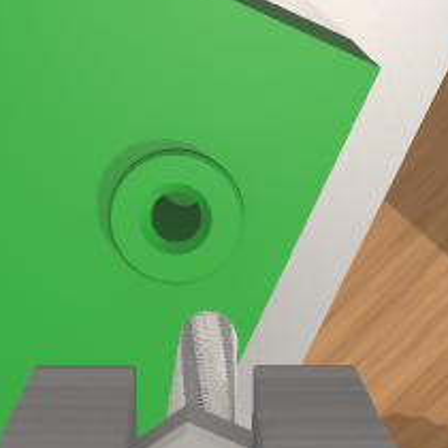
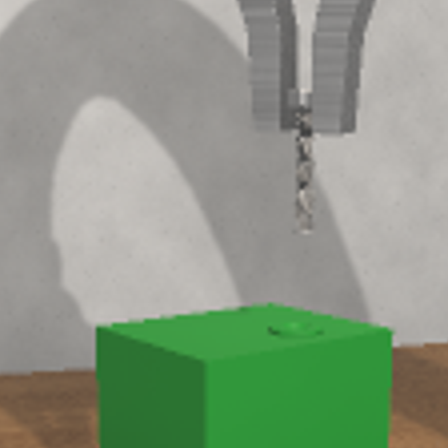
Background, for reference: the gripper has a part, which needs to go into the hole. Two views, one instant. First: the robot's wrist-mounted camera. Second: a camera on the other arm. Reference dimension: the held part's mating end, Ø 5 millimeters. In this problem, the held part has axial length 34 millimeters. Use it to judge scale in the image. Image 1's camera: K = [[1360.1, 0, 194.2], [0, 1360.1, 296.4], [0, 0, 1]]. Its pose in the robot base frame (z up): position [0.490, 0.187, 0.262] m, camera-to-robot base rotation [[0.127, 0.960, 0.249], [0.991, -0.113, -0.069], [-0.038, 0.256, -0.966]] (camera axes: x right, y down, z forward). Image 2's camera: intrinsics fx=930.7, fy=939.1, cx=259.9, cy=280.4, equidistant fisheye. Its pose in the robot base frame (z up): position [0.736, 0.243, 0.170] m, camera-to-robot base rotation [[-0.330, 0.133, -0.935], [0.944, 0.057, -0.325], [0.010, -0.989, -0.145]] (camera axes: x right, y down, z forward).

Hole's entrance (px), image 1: (175, 219)
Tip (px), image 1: (208, 337)
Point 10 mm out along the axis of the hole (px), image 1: (170, 240)
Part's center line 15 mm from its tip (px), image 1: (203, 394)
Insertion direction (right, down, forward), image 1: [0.04, -0.26, 0.97]
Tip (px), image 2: (304, 232)
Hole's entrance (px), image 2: (296, 326)
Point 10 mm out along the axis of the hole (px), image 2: (297, 286)
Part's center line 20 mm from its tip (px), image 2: (305, 148)
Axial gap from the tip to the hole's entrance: 24.1 mm
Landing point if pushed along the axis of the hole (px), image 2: (302, 331)
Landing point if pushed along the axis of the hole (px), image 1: (215, 271)

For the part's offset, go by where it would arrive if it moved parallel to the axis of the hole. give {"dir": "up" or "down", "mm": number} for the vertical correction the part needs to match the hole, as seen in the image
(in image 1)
{"dir": "up", "mm": 5.4}

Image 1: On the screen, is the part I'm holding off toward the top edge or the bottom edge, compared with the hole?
bottom

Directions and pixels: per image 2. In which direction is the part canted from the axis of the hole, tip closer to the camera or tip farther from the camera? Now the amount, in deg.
0°
